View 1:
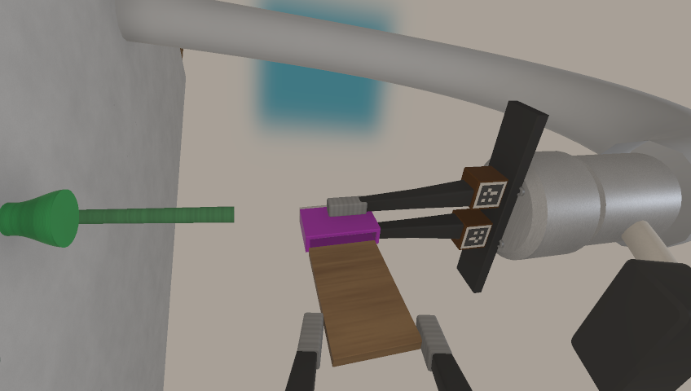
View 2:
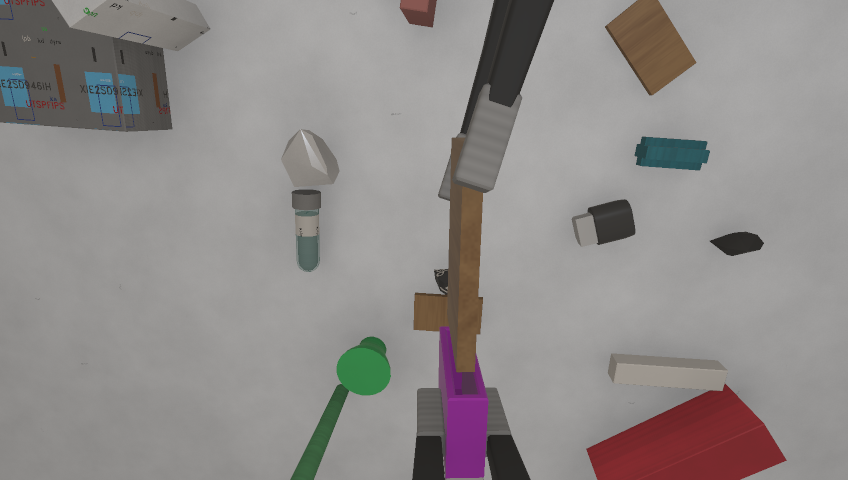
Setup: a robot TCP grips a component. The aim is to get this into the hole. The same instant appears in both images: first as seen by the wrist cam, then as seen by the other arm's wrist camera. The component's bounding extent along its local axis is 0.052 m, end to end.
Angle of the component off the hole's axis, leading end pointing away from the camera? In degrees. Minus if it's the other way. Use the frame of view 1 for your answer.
0
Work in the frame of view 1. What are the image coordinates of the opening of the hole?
[343, 240]
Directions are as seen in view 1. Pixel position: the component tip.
[342, 247]
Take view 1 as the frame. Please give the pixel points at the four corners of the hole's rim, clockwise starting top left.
[310, 240], [376, 232], [375, 241], [310, 249]
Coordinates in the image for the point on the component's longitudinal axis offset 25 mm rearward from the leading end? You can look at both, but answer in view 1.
[356, 289]
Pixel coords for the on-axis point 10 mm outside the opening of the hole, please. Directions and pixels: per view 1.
[349, 255]
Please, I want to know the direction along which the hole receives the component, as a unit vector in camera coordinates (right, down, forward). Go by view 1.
[-0.24, -0.52, 0.82]
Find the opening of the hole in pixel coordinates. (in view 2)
[460, 356]
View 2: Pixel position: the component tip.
[459, 340]
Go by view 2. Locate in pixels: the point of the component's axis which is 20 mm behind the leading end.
[461, 269]
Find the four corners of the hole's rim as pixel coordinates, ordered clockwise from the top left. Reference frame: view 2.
[446, 329], [463, 329], [478, 393], [455, 393]
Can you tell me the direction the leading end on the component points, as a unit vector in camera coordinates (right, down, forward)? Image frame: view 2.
[-0.01, 0.96, 0.26]
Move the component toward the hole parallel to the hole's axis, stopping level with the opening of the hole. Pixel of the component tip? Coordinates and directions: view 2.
[458, 353]
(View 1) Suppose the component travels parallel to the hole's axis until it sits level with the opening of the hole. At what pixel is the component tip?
[340, 241]
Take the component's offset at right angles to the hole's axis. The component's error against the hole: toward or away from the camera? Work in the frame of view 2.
Away
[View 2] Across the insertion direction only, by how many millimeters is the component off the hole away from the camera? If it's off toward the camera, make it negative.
+1.7 mm
